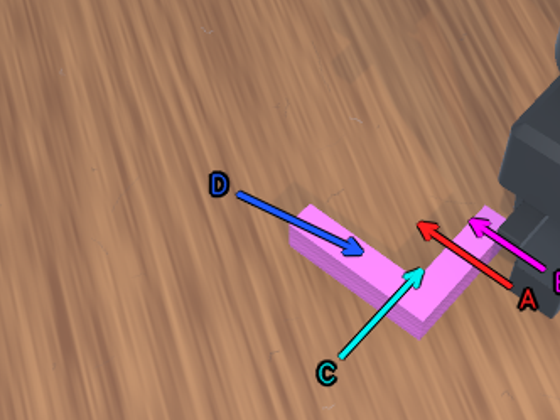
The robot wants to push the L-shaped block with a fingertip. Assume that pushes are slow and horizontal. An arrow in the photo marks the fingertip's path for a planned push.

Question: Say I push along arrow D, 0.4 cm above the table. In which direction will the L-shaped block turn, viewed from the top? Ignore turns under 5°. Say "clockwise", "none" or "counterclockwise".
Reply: none
